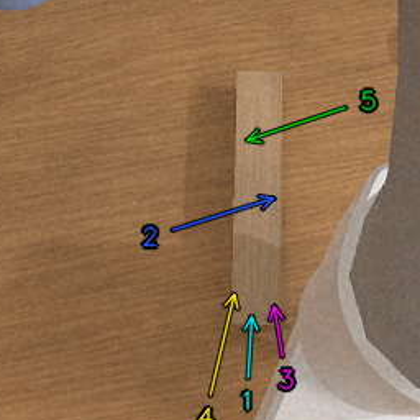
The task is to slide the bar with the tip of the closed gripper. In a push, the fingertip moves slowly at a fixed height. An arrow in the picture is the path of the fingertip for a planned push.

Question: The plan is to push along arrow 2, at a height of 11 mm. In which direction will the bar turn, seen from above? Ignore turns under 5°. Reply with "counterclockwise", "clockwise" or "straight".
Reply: counterclockwise
